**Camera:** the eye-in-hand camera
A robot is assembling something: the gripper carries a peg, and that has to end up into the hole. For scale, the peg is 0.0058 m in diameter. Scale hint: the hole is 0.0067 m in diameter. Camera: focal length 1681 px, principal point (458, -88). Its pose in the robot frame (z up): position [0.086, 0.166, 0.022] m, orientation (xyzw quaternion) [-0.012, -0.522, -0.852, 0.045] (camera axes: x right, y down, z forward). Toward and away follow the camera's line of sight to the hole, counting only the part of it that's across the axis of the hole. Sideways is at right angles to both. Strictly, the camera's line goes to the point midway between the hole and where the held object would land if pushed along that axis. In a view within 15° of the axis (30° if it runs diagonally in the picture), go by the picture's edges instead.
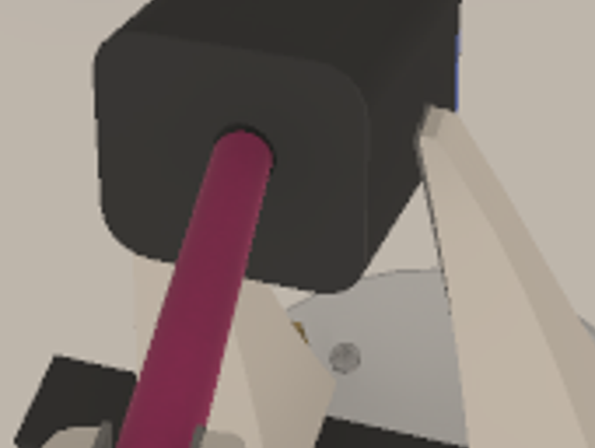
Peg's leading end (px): (241, 159)
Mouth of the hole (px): (244, 153)
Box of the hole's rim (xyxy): [213, 123, 275, 183]
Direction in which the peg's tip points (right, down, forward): [0.00, -0.29, 0.96]
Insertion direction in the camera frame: [0.29, -0.35, 0.89]
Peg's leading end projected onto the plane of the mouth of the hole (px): (245, 154)
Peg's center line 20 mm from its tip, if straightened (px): (148, 269)

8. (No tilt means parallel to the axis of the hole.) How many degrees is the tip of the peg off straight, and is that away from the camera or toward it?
14°, away from the camera

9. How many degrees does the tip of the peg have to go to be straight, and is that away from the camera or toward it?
14°, toward the camera

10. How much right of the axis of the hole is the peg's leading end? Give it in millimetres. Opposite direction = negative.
0.1

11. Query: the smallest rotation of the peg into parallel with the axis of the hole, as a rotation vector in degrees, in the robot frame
[-3, -3, 17]

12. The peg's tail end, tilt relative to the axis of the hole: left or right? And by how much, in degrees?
11 degrees right

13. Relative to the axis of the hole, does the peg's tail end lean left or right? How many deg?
11 degrees right

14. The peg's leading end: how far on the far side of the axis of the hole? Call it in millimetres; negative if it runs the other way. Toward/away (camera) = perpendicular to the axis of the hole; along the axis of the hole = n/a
-0.1

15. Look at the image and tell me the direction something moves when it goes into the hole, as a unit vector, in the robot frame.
[-0.34, 0.93, 0.12]
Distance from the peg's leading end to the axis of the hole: 0.2 mm
